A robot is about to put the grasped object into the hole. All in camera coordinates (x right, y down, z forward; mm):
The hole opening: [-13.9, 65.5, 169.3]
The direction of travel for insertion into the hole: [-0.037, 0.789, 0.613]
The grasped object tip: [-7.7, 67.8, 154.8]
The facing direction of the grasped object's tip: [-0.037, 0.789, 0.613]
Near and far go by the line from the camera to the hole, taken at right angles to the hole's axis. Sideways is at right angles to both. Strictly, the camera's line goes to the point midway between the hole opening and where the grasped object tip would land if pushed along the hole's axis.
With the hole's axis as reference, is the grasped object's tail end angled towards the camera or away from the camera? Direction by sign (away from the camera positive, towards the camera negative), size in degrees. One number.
0.0

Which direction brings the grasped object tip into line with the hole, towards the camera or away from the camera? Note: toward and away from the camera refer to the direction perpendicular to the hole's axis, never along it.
Away

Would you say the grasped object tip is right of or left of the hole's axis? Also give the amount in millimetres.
5.1 mm right
